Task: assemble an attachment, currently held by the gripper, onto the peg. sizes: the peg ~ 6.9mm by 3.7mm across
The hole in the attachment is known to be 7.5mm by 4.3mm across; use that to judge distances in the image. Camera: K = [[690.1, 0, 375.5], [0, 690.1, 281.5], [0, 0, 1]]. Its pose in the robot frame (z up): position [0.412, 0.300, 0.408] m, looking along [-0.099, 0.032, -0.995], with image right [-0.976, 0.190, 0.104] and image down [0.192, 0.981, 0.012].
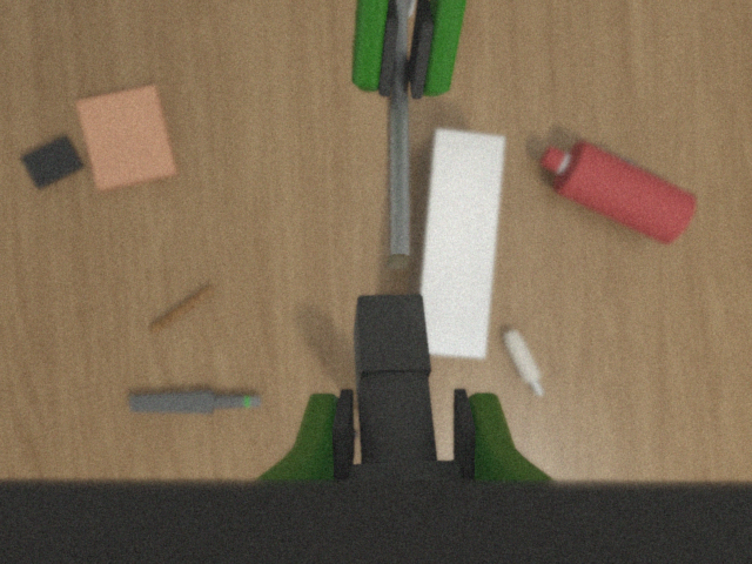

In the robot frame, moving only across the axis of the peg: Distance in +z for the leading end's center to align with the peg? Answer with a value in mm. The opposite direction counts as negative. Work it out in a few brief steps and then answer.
Move right ≈ 1.9 mm, along [-0.97, 0.19, 0.13]
Move away from the camera ≈ -0.2 mm, along [-0.05, 0.36, -0.93]
z: 1.9 × 0.13 + -0.2 × -0.93 = 0.4 mm
Final answer: 0.4
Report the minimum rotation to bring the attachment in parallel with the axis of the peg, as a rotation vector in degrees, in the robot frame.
[-10, 4, -3]
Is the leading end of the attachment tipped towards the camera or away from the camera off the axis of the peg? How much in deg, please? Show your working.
If it were straight, the attachment would be seen about 73° from end-on
It's seen about 63° from end-on
Its rear end leans 73 - 63 = 10° towards the camera, so its leading end points away from the camera
Final answer: away, 10°
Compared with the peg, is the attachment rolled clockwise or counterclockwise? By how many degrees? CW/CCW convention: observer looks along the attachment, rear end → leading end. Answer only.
clockwise, 1°
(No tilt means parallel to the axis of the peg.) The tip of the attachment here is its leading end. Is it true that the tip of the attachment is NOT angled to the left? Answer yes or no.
no
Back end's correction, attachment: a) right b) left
b
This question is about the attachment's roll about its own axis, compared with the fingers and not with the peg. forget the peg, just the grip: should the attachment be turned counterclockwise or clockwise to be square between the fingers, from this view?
counterclockwise
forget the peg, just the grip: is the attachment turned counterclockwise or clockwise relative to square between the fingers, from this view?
clockwise
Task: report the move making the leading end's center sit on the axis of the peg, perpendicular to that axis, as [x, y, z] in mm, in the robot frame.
[-1.9, 0.3, 0.4]
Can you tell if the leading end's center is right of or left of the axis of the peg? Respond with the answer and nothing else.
left
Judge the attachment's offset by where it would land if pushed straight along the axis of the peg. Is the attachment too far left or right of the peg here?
left
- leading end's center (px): [386, 313]
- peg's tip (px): [398, 261]
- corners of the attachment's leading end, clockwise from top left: [357, 294], [423, 292], [412, 331], [352, 332]
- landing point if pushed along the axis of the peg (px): [386, 261]
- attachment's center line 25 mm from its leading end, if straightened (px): [386, 469]
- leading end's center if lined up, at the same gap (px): [398, 313]
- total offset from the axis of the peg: 2.0 mm
